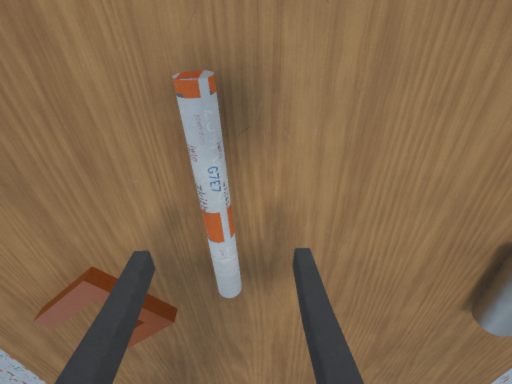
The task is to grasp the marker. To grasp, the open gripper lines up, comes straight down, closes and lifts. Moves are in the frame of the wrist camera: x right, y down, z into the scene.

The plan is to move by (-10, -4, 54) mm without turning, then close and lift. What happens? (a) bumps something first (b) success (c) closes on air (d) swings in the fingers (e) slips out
b

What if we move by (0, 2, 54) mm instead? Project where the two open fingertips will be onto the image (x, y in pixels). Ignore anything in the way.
(189, 238) and (280, 236)

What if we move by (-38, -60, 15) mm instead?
(76, 109) and (199, 108)
